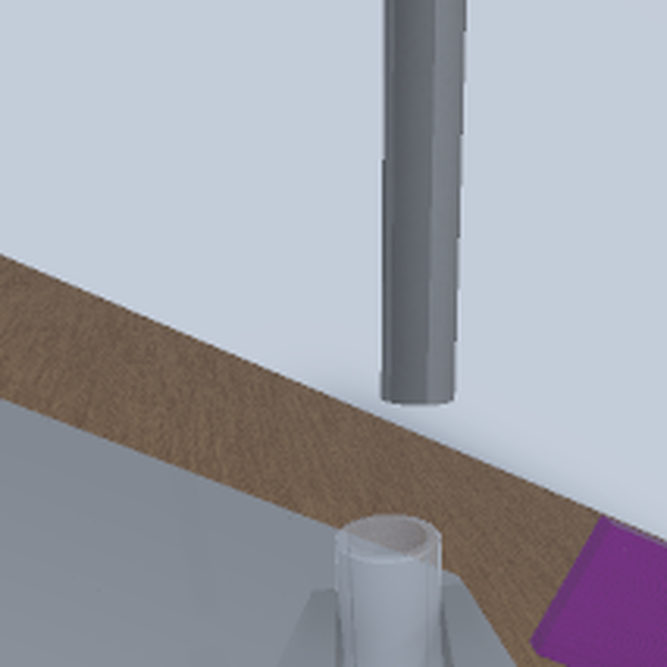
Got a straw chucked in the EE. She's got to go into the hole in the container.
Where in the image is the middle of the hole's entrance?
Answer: (387, 535)
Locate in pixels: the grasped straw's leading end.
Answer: (417, 398)
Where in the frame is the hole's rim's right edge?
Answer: (427, 535)
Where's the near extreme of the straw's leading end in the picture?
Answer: (418, 405)
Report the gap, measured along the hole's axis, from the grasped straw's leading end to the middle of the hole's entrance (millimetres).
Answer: 18.8
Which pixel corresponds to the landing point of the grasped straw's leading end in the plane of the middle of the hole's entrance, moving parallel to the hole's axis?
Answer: (419, 531)
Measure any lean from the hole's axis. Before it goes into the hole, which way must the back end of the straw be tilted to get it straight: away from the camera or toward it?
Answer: The back end must be tilted 8° toward the camera.
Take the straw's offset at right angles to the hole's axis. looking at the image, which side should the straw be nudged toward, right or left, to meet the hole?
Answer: left
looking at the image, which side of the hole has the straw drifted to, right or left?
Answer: right
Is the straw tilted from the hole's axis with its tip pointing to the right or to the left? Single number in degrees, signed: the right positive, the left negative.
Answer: -2
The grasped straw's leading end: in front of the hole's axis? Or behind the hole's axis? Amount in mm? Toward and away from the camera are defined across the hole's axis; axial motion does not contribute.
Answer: 1.1 mm behind
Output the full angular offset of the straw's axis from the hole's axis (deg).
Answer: 8
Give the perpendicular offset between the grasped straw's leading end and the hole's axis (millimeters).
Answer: 4.5
